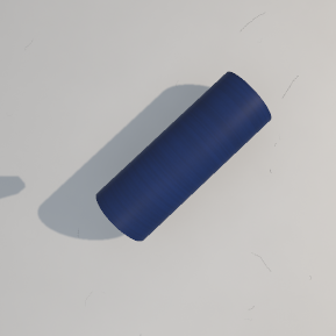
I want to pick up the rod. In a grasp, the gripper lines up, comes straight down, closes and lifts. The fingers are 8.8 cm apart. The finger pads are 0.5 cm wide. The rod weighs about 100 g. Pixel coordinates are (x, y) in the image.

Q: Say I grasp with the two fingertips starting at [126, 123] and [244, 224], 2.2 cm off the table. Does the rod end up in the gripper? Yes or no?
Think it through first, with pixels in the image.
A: Way in: clear.
The fingers overlap it by 1.6 cm from their tips.
Width at the pads: 3.6 cm
Once gripped, the pads press on it about 10° from head-on.
Weight: about 100 g
Center of mass: [185, 155], 0.8 cm horizontally from the middle of where it's gripped
The pads can hold that.
Answer: Yes
